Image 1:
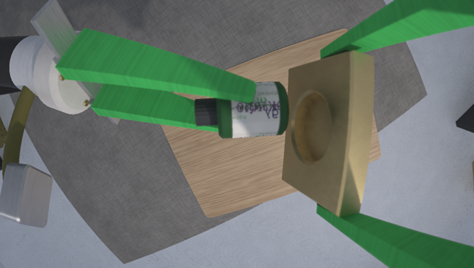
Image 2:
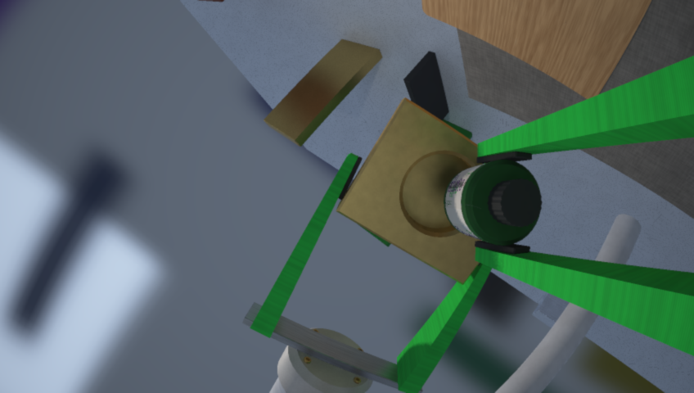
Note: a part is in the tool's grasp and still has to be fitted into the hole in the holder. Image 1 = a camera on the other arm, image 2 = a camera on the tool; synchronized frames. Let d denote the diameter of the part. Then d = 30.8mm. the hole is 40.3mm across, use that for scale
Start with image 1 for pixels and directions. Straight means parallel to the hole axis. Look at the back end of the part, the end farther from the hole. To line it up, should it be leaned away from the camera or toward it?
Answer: Toward it

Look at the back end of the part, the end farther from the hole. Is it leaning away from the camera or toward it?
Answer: Away

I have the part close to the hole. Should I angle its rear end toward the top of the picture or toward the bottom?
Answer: Top

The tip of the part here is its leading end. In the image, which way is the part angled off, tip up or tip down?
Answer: Tip up

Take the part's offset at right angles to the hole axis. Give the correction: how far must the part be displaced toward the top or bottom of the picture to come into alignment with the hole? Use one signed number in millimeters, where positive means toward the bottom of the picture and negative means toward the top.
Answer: +10 mm

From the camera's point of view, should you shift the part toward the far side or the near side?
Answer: The near side
